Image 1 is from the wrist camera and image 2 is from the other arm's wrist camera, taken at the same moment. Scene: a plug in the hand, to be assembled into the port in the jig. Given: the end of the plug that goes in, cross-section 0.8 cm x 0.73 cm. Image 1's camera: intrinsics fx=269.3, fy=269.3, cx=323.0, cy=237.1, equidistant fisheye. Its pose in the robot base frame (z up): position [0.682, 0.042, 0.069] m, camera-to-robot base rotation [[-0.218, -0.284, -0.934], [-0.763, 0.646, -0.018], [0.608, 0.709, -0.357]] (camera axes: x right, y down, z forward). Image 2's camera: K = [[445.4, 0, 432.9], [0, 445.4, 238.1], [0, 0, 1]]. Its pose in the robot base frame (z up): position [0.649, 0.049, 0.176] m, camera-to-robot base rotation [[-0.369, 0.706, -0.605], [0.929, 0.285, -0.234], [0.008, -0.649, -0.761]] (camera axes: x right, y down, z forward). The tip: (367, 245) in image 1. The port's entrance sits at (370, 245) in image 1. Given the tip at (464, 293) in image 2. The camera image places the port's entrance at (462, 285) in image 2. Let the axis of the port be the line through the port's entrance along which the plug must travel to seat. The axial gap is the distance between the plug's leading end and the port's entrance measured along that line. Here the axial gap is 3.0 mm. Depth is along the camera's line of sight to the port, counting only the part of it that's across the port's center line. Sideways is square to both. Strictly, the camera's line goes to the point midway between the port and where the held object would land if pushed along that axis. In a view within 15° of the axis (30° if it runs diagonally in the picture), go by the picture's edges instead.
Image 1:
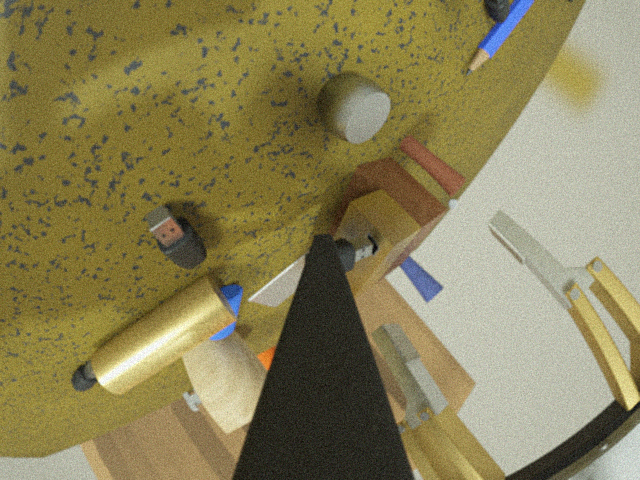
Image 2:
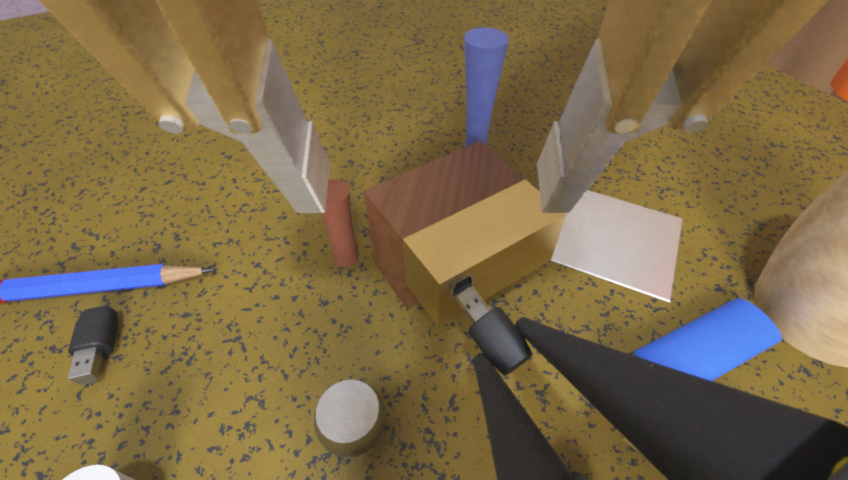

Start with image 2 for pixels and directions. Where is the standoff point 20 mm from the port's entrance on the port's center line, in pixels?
(496, 325)
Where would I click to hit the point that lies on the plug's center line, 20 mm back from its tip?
(498, 338)
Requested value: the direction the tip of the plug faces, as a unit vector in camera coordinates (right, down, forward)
[-0.55, -0.71, 0.44]
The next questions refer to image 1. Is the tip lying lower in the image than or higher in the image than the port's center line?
Higher
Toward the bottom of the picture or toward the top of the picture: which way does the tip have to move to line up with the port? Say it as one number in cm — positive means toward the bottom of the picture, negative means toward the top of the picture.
0.08
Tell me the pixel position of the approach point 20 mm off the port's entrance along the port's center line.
(340, 263)
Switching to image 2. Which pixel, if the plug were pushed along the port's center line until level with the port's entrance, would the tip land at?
(459, 287)
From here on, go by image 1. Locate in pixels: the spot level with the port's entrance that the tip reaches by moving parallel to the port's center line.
(371, 243)
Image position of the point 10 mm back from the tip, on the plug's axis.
(350, 252)
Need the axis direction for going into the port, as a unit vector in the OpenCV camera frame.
[0.75, -0.37, 0.55]
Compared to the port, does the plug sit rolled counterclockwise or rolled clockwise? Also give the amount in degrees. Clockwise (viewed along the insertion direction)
23° counterclockwise
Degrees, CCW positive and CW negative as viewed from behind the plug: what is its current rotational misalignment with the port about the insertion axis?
23°
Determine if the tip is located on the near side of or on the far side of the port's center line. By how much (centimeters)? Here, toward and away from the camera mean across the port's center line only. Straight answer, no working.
0.11 cm to the near side
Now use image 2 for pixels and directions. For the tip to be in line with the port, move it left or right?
Right
